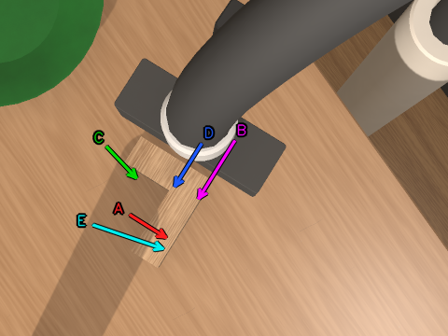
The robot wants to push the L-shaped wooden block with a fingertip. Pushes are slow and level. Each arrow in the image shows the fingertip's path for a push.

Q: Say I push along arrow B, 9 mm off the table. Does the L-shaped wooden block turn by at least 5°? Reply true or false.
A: true
